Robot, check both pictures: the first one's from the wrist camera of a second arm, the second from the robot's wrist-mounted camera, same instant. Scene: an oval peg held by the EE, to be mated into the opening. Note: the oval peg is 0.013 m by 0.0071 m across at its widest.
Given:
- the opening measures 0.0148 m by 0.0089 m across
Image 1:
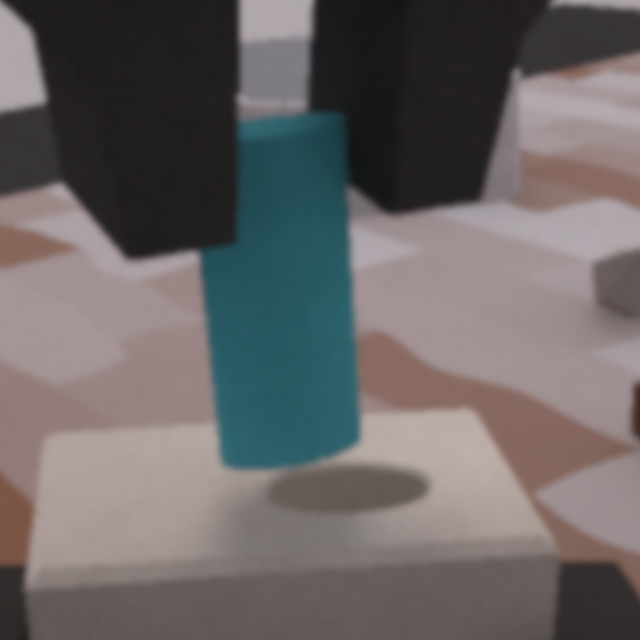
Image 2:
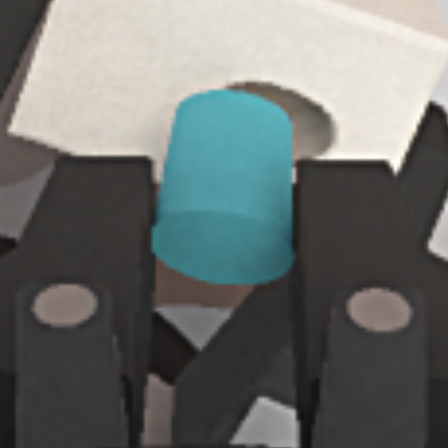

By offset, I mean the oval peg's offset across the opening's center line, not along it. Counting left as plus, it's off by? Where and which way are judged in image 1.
5 mm
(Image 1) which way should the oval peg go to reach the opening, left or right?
right
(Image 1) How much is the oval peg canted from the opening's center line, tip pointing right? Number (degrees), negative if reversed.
3.6
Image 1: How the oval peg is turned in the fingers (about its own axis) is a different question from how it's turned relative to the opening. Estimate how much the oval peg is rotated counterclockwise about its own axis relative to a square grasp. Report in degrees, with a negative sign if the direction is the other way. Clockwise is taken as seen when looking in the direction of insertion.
-8.3
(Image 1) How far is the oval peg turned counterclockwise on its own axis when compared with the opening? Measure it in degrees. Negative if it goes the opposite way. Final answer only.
11.1
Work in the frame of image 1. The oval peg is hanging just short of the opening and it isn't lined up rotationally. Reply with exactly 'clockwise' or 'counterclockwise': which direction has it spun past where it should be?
counterclockwise
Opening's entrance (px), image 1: (347, 486)
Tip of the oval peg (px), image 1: (291, 448)
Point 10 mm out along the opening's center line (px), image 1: (348, 383)
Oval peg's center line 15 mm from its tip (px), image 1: (278, 287)
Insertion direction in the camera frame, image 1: [0.02, 0.91, 0.41]
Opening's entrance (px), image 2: (272, 124)
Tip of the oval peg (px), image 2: (233, 121)
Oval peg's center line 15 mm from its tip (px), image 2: (227, 181)
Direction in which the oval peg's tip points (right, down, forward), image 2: [0.06, -0.25, 0.97]
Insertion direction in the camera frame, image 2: [0.00, -0.28, 0.96]
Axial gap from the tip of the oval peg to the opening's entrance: 4 mm
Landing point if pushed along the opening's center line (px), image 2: (233, 106)
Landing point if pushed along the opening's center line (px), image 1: (291, 486)
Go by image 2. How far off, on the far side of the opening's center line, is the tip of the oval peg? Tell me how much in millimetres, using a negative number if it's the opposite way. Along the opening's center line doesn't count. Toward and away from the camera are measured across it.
-2
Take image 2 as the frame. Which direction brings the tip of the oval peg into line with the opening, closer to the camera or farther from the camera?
Farther
